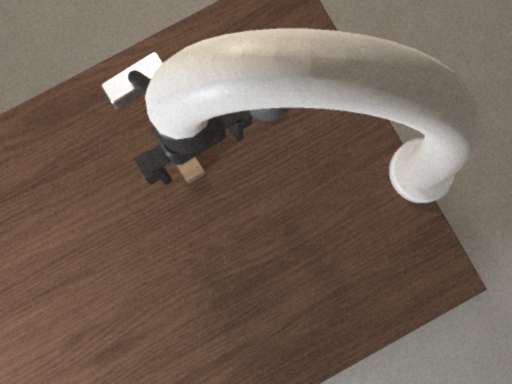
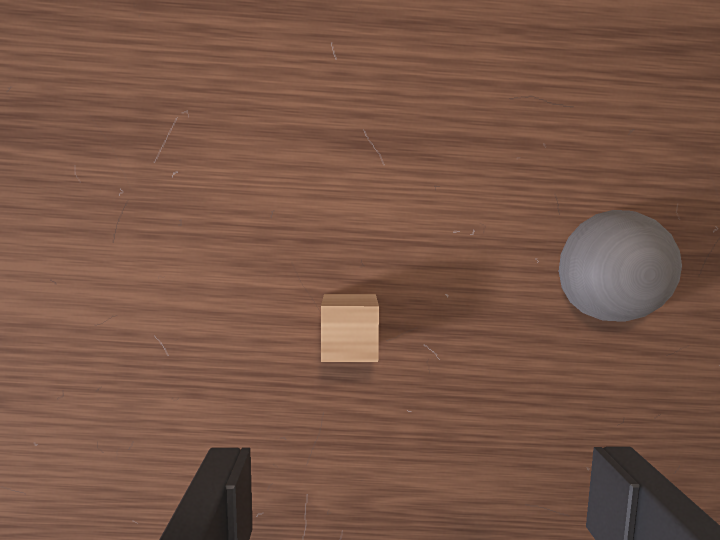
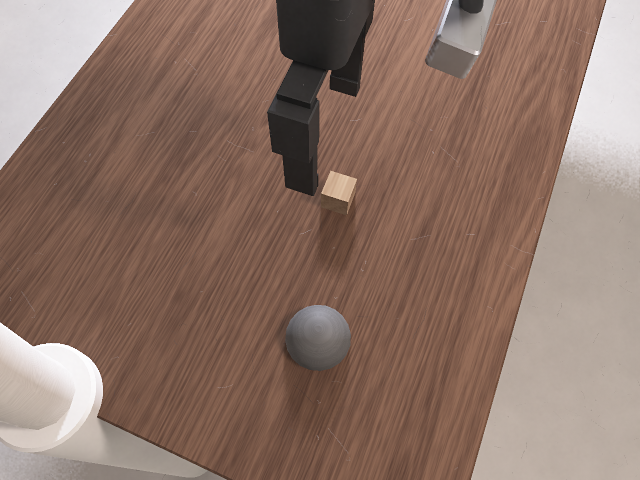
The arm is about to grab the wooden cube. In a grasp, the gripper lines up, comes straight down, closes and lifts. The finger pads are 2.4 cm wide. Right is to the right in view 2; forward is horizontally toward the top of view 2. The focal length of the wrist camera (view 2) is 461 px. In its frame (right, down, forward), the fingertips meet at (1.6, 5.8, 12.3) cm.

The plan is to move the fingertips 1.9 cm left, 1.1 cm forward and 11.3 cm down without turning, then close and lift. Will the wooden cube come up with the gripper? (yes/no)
yes
